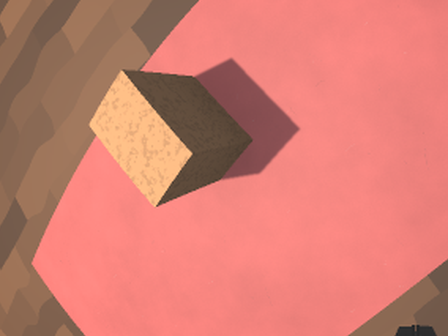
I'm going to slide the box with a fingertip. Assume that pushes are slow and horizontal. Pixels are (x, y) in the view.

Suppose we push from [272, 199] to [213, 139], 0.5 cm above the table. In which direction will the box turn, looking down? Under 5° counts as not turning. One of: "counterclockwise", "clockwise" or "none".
none
